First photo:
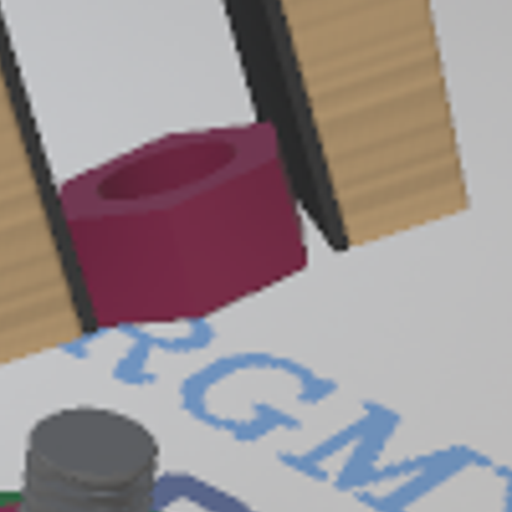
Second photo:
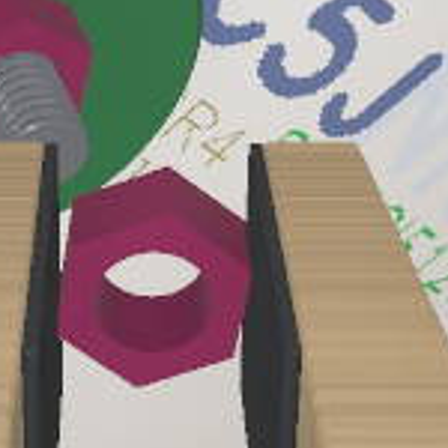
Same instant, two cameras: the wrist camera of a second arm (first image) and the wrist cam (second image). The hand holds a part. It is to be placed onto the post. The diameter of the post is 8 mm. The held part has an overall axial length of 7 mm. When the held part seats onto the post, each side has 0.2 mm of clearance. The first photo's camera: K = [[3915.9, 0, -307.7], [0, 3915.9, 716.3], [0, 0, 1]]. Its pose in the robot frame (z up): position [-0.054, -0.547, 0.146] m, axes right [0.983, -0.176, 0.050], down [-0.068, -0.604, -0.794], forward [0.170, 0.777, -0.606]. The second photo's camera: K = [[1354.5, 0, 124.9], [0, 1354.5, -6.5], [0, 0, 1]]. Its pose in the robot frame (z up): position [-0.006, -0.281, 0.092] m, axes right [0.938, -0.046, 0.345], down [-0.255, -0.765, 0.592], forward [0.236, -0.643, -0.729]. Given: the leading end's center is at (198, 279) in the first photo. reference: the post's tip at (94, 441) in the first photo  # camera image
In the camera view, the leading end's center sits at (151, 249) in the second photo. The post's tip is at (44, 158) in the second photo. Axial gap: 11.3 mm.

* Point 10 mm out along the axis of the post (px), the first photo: (113, 296)
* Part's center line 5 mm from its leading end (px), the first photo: (174, 199)
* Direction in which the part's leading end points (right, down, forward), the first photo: [0.32, 0.88, 0.36]
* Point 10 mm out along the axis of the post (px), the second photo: (85, 249)
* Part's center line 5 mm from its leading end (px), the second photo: (153, 288)
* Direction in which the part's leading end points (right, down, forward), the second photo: [0.00, -0.38, 0.92]
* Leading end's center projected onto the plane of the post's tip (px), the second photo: (101, 147)
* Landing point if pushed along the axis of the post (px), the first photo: (174, 443)
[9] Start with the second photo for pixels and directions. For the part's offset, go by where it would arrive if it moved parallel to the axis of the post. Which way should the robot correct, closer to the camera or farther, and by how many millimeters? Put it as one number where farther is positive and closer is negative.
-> -2 mm
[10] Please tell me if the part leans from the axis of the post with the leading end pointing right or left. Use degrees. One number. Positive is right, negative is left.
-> 14
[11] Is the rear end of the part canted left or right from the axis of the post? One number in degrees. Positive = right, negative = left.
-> -14
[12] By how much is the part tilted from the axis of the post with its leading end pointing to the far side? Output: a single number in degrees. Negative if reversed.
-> 22
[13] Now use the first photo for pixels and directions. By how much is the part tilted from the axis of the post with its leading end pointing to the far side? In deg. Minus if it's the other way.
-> -11
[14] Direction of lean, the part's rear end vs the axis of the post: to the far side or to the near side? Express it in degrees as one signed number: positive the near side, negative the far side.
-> -11
